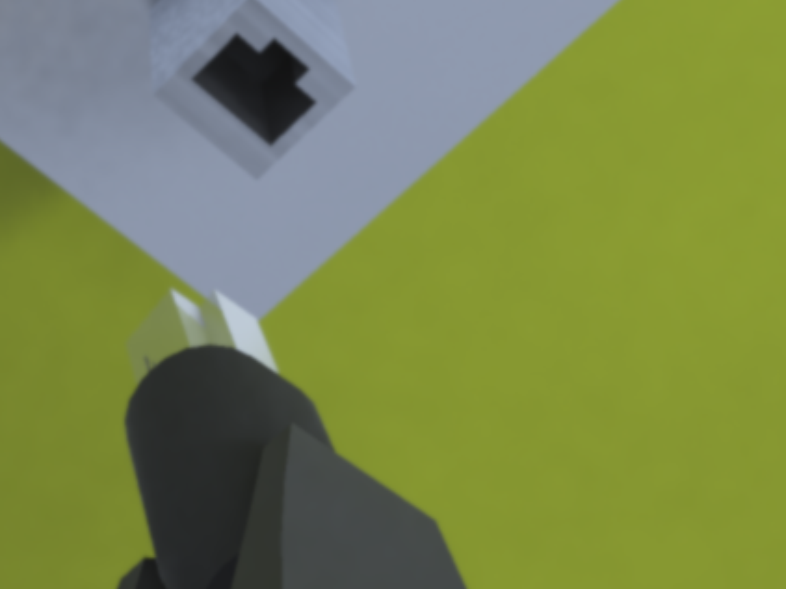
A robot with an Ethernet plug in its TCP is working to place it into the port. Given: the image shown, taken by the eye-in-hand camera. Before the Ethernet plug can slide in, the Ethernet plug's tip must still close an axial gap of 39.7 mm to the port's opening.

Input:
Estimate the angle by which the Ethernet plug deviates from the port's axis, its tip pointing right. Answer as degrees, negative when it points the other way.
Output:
-7.3
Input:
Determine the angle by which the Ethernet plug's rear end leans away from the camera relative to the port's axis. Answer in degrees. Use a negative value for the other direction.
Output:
-7.3
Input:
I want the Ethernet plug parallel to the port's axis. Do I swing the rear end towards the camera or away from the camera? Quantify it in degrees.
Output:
7.3° away
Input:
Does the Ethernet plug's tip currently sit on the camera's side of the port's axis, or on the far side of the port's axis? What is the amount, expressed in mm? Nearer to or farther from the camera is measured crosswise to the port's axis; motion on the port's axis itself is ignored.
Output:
4 mm to the far side
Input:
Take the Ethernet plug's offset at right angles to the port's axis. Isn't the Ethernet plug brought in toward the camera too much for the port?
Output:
No
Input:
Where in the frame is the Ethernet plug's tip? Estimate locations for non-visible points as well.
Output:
(196, 347)
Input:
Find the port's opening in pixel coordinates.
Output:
(254, 90)
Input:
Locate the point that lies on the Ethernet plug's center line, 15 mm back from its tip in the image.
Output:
(223, 427)
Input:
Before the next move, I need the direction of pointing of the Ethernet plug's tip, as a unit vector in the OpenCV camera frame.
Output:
[-0.11, -0.54, 0.83]
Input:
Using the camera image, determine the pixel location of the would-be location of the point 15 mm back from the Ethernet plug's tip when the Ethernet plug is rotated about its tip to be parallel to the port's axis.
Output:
(203, 448)
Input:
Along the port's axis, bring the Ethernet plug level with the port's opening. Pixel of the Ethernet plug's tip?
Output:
(181, 137)
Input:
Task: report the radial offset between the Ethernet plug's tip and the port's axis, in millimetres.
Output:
9
